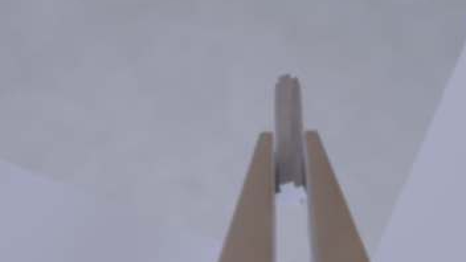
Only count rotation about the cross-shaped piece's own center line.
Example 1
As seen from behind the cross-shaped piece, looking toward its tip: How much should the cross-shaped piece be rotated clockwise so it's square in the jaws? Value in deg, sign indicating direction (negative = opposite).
17
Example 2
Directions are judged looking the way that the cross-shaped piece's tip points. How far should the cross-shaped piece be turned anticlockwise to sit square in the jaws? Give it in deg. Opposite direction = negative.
-17
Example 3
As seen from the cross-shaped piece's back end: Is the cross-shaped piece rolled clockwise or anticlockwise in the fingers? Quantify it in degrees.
17° anticlockwise
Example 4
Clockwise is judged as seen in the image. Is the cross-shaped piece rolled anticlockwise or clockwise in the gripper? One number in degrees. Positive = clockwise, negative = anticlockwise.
-17
